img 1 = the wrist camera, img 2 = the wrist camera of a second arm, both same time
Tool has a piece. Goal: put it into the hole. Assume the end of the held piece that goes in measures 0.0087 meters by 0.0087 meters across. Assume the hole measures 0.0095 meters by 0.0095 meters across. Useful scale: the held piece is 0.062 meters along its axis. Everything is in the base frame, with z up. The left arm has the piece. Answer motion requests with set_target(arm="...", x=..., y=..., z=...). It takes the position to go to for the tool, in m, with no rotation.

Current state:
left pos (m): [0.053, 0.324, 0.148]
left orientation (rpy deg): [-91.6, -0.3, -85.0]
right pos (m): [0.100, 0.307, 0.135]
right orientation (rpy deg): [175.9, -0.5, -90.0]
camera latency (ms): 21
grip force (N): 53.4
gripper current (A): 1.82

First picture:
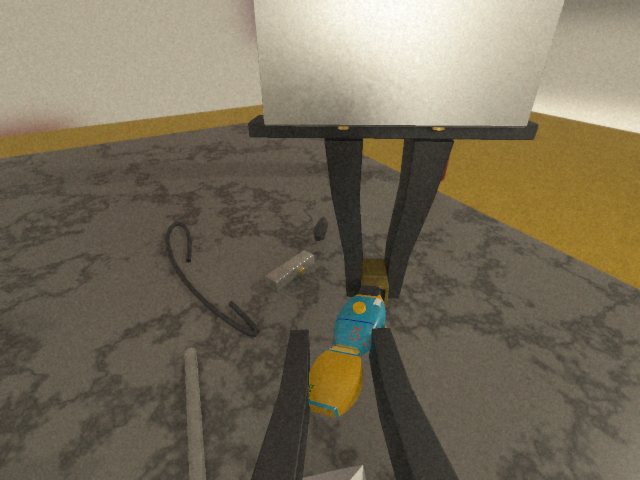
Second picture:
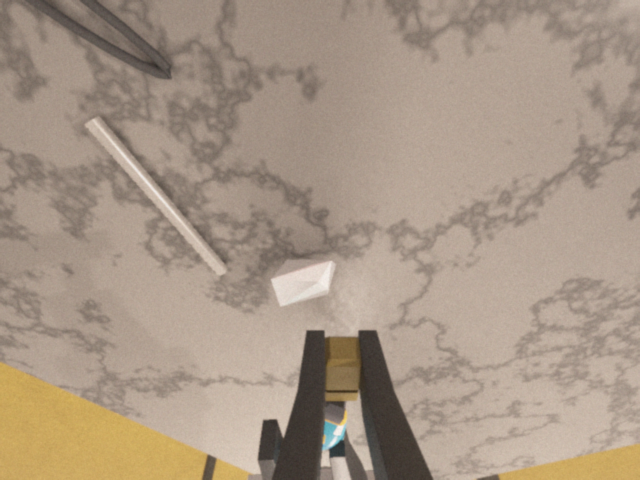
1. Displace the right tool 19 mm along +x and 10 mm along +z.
set_target(arm="right", x=0.119, y=0.307, z=0.145)
